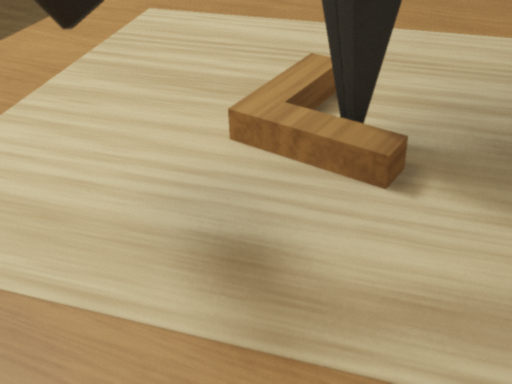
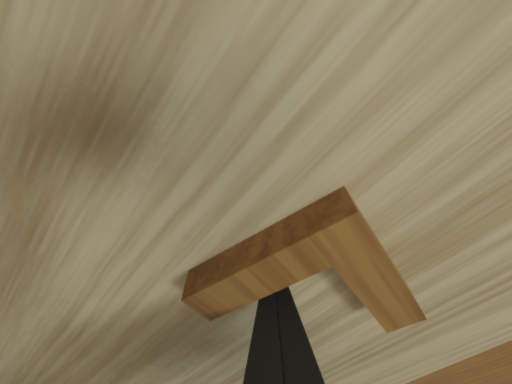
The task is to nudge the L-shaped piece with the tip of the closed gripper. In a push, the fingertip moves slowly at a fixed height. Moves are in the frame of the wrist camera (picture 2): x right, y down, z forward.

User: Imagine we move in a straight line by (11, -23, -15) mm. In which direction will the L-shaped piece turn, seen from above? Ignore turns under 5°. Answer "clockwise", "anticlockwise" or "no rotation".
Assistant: clockwise

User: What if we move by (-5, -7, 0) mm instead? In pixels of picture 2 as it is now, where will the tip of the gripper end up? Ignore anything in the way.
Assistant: (264, 271)
